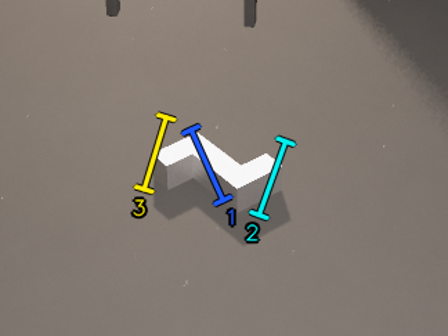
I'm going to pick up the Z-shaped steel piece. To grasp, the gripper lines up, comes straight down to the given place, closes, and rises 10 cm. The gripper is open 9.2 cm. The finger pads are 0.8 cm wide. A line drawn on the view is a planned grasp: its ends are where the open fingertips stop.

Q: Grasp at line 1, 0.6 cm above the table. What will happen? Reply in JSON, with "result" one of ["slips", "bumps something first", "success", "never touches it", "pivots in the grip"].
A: {"result": "bumps something first"}
